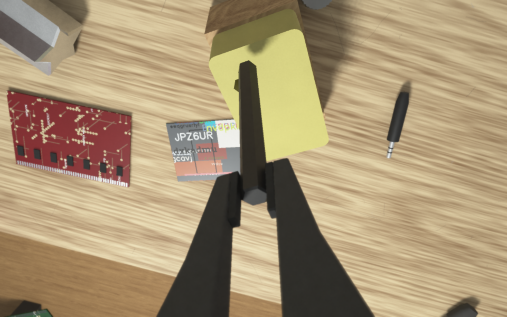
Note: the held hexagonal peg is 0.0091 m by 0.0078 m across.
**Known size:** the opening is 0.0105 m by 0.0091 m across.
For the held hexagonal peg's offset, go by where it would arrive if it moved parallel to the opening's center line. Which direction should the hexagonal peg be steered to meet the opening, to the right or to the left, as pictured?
It should be steered to the left.
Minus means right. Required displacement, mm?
2.2 mm
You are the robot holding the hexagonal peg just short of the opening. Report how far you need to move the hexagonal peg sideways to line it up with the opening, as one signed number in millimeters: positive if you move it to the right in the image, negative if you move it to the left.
-2.2 mm
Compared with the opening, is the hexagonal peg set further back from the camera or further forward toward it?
Further forward
